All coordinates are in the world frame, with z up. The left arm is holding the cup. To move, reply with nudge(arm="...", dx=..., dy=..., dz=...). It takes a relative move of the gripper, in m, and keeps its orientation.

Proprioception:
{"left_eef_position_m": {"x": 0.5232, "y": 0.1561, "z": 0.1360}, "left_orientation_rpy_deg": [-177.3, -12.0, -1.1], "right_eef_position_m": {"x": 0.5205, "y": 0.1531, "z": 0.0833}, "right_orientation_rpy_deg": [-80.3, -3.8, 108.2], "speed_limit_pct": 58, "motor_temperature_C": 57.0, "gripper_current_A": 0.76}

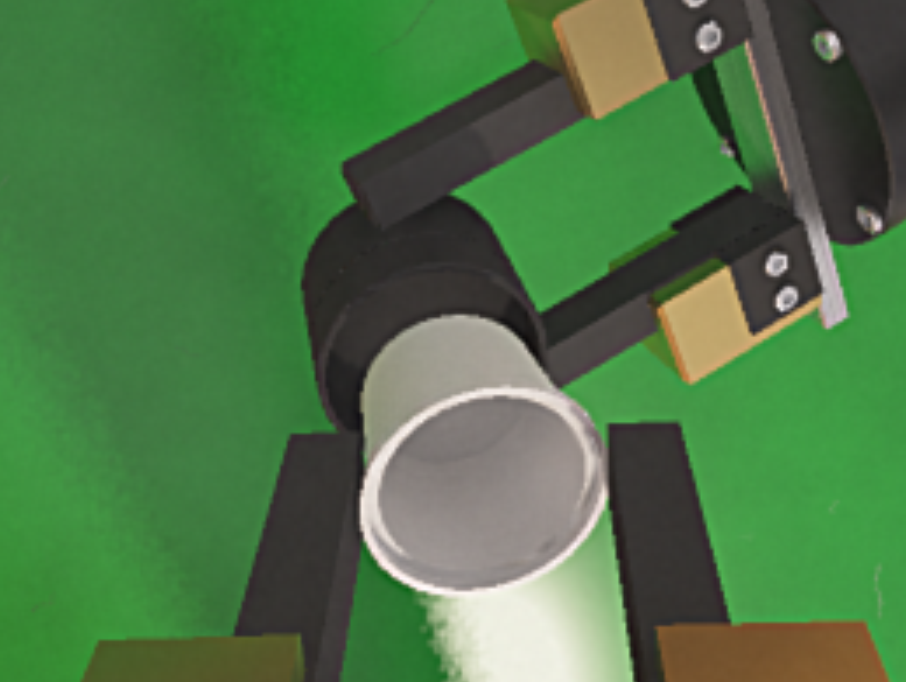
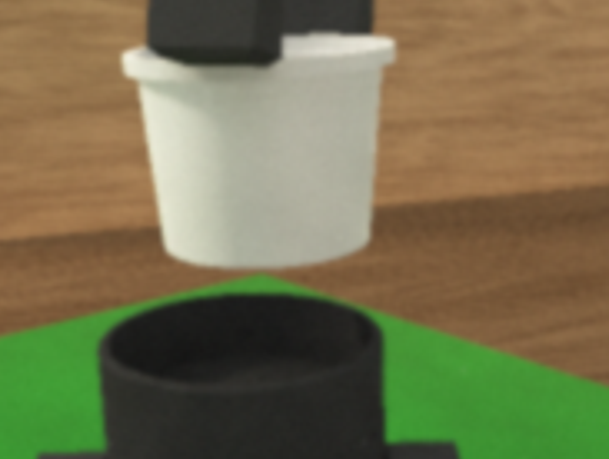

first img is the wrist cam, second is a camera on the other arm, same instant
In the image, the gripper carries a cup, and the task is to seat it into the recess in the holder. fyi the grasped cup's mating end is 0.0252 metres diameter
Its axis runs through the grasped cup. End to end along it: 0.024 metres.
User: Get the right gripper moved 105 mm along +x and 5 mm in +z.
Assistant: nudge(arm="right", dx=0.1050, dy=0.0000, dz=0.0050)
